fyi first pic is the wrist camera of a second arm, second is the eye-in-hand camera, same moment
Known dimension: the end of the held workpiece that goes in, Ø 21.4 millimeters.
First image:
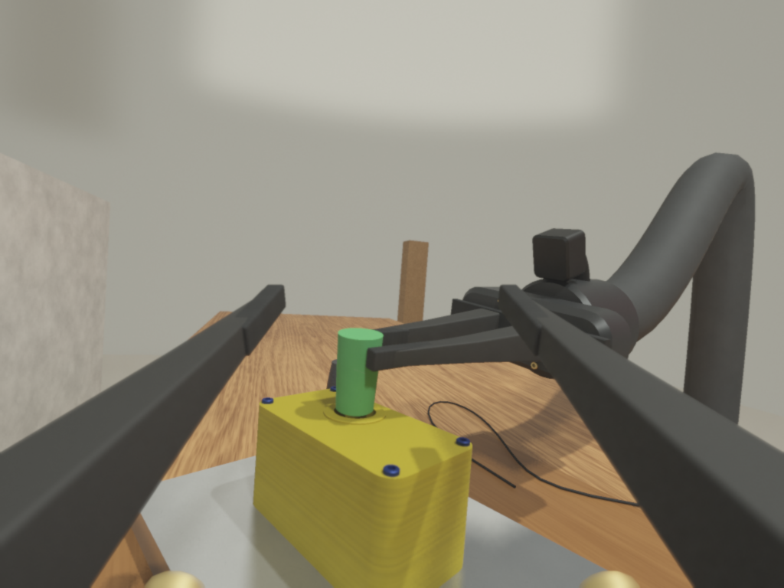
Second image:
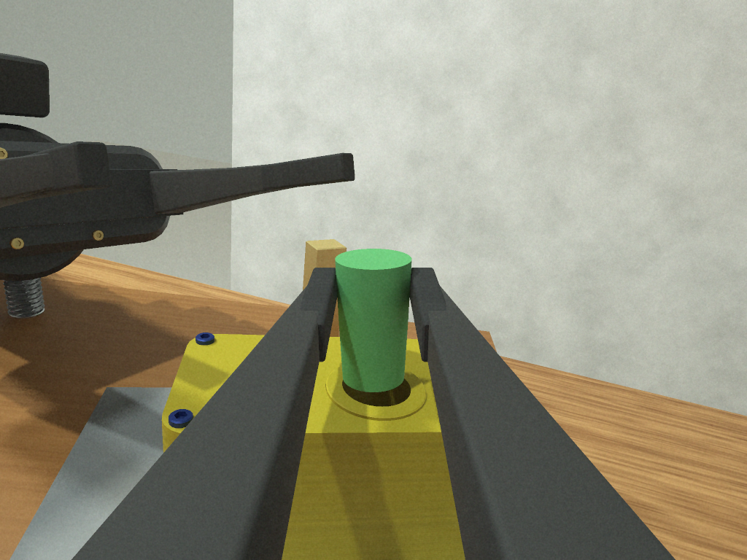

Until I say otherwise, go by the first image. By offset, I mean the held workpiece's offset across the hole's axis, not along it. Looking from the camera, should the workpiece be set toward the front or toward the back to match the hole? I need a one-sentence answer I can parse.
It should be set toward the back.

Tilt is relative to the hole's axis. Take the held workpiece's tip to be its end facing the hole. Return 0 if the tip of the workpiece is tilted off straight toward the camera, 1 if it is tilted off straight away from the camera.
1

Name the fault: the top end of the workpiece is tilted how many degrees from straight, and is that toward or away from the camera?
7 degrees toward the camera

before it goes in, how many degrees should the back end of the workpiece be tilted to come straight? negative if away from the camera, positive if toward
-7°
